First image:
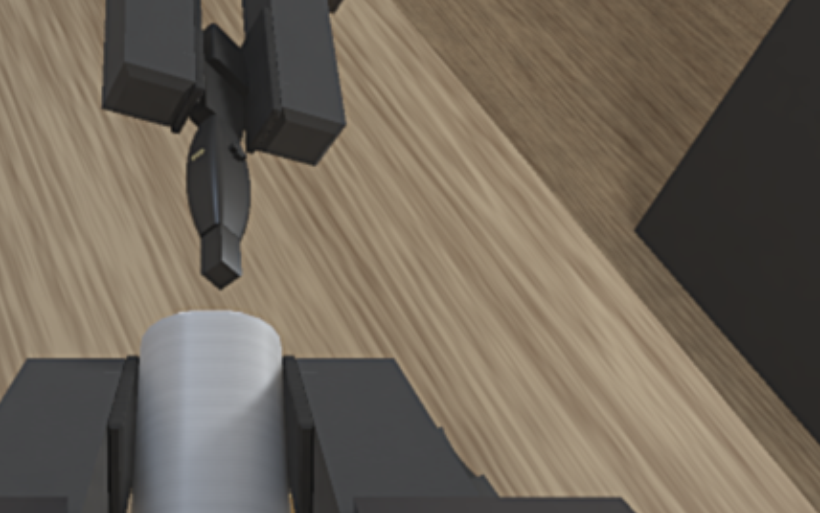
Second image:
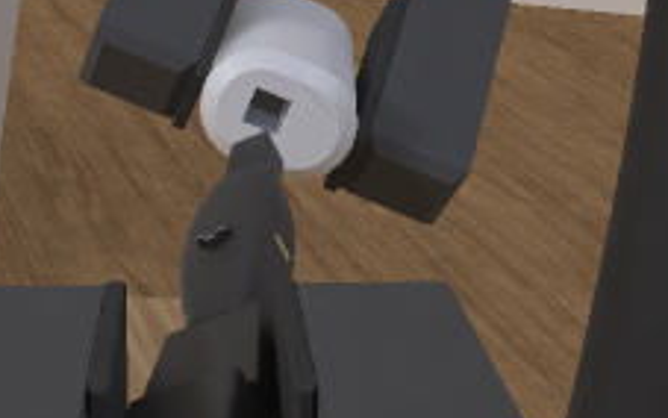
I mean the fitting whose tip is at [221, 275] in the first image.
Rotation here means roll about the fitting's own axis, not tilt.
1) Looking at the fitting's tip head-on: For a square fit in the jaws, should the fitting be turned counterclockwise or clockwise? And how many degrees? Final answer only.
counterclockwise, 25.9 degrees
